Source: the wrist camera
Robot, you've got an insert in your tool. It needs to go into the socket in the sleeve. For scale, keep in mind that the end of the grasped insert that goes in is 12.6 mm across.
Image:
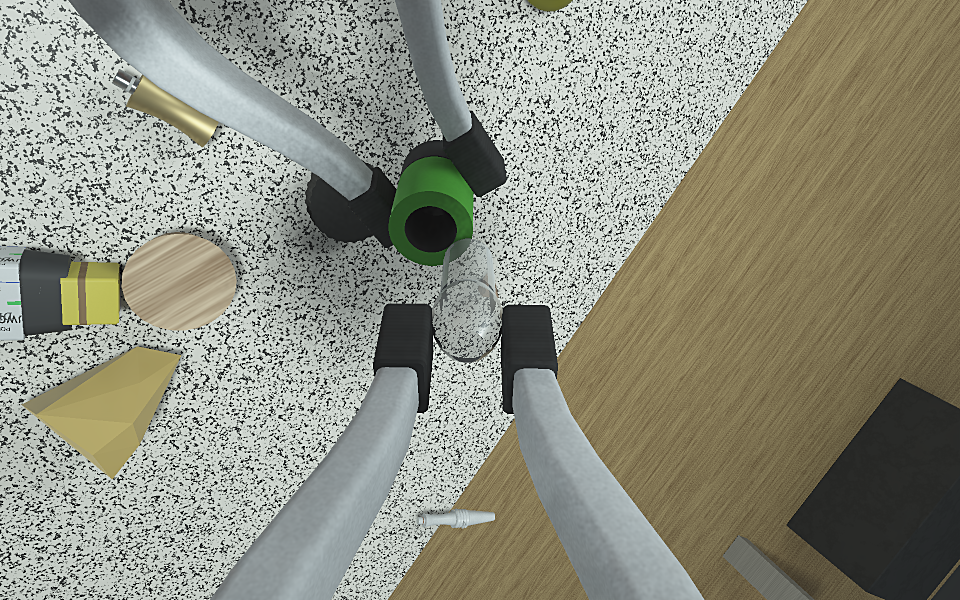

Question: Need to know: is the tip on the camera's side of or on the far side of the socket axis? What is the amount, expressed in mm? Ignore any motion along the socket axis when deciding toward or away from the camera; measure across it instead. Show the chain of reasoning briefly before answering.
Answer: Tip at (468, 261), socket at (430, 229)
Gap along the axis ≈ 2.6 mm
Pushed straight in, it lands at (468, 255)
Its miss has a component of 22.9 px away from the camera
Scale that way ≈ 3.43 px/mm
Offset = 22.9 / 3.43 = 6.7 mm
Answer: Far side, 6.7 mm
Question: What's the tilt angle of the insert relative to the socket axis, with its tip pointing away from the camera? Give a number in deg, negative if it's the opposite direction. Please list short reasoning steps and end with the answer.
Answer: If it were straight, the insert would be seen about 31° from end-on
It's seen about 22° from end-on
Its tail end leans 31 - 22 = 9° towards the camera, so its tip points away from the camera
Answer: 9
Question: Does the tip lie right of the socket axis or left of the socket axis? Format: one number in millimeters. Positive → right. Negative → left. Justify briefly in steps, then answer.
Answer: Tip at (468, 261), socket at (430, 229)
Gap along the axis ≈ 2.6 mm
Pushed straight in, it lands at (468, 255)
Its miss has a component of 39.6 px right
Scale that way ≈ 3.92 px/mm
Offset = 39.6 / 3.92 = 10.1 mm
Answer: 10.1
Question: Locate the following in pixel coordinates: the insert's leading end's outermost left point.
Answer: (445, 259)
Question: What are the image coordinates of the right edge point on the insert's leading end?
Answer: (491, 263)
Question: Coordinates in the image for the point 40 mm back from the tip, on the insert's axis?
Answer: (466, 336)
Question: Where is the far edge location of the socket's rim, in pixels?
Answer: (429, 252)
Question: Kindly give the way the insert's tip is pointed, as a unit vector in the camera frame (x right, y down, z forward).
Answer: [-0.01, -0.43, 0.90]
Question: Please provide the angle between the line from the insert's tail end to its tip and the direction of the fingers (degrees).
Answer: 12 degrees
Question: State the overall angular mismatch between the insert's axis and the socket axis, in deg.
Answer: 9 degrees
